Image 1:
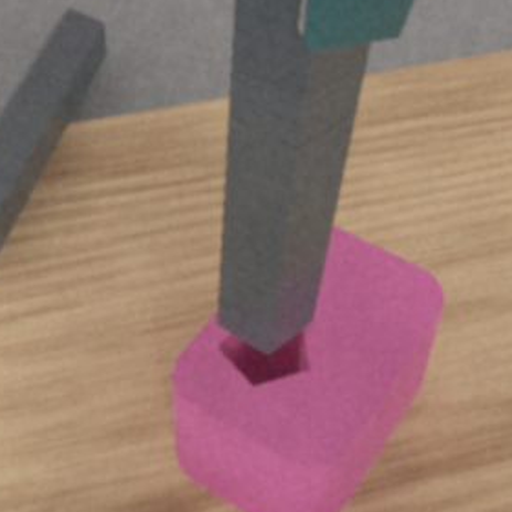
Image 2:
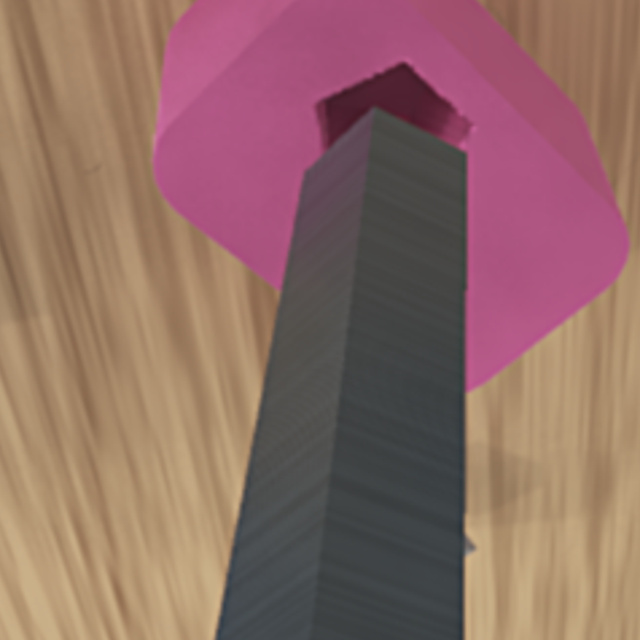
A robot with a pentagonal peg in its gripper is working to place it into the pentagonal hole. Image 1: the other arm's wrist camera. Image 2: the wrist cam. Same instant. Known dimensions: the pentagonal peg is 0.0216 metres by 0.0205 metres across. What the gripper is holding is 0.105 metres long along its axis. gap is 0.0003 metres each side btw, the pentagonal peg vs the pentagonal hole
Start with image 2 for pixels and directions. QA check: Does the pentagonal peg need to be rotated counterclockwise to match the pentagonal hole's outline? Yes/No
No
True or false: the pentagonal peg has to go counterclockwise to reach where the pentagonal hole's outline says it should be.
False.
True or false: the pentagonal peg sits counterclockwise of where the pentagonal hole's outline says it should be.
True.
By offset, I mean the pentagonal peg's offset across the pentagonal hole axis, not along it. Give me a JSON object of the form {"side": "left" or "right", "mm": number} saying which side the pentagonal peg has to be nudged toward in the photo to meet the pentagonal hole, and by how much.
{"side": "right", "mm": 0.9}
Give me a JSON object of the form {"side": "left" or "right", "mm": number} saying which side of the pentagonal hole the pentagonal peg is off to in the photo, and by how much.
{"side": "left", "mm": 0.9}
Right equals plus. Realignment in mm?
0.9 mm
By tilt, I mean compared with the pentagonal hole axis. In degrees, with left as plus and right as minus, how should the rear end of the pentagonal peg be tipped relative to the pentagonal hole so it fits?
-7°
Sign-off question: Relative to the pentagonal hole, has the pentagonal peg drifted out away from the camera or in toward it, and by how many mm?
In toward the camera, 1.8 mm
